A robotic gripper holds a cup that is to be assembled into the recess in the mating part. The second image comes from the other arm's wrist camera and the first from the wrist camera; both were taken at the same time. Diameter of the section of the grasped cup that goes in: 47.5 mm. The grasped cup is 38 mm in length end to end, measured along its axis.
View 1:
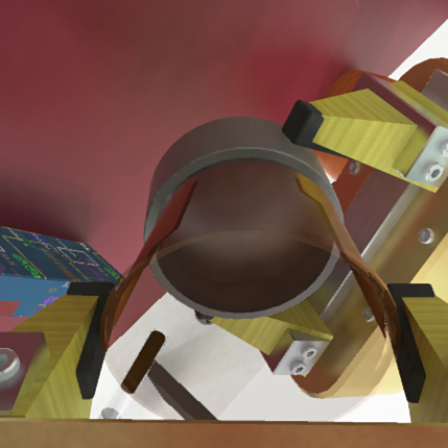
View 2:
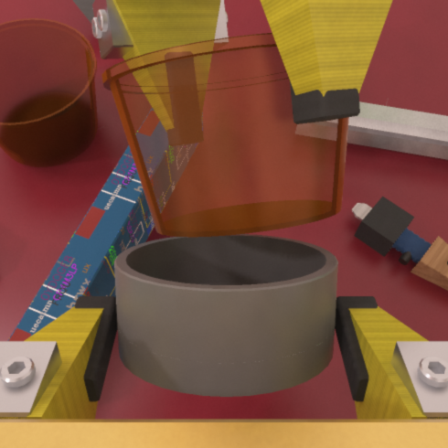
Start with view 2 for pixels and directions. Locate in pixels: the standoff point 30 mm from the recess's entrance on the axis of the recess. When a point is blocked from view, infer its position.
(226, 137)

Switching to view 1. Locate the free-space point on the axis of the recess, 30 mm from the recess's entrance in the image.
(254, 307)

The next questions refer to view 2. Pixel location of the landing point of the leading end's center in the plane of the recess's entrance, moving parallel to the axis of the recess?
(247, 253)

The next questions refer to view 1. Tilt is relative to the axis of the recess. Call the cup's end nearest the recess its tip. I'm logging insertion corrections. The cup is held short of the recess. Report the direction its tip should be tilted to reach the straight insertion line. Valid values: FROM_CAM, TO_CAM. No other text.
FROM_CAM

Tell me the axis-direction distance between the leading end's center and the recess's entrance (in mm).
9.5 mm

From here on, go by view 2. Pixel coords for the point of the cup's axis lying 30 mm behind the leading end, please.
(233, 98)

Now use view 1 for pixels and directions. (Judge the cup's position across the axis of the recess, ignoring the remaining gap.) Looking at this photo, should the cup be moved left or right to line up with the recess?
It should be moved left.

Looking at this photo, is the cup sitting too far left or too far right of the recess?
It's sitting too far right.

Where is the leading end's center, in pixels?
(249, 240)

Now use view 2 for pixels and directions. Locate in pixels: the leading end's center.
(247, 217)

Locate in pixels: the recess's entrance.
(226, 255)

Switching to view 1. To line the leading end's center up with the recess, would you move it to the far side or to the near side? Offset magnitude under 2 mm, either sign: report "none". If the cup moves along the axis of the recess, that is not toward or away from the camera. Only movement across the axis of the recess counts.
Far side

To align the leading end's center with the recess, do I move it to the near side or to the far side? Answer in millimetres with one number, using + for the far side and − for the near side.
5.9

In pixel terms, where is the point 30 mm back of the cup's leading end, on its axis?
(249, 322)

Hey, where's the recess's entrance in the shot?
(244, 241)

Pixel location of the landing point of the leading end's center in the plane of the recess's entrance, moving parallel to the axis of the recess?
(246, 223)

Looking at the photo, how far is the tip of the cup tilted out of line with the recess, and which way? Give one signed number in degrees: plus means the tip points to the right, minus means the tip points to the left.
5°

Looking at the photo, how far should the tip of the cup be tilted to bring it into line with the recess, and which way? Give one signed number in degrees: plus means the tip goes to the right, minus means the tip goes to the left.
-5°

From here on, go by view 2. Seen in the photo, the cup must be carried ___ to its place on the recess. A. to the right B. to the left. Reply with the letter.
B

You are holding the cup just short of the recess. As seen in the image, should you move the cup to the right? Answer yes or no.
No
